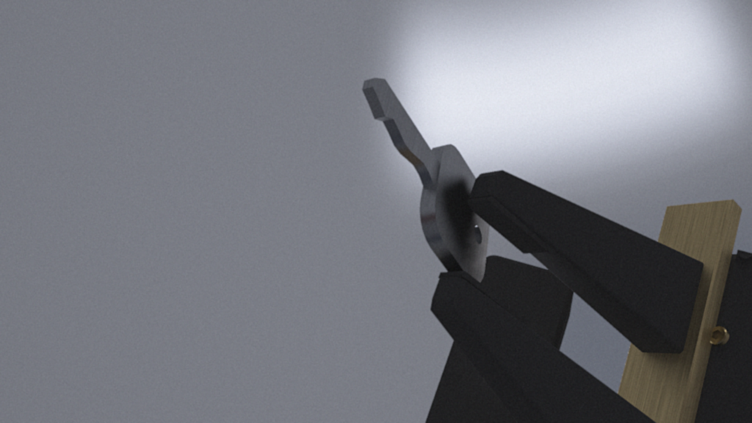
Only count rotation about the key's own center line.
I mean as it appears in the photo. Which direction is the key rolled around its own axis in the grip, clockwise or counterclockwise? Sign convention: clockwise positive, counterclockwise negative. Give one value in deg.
-16
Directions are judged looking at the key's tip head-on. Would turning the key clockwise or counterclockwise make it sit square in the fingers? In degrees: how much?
16° clockwise
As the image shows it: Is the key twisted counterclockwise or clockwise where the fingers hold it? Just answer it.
Counterclockwise
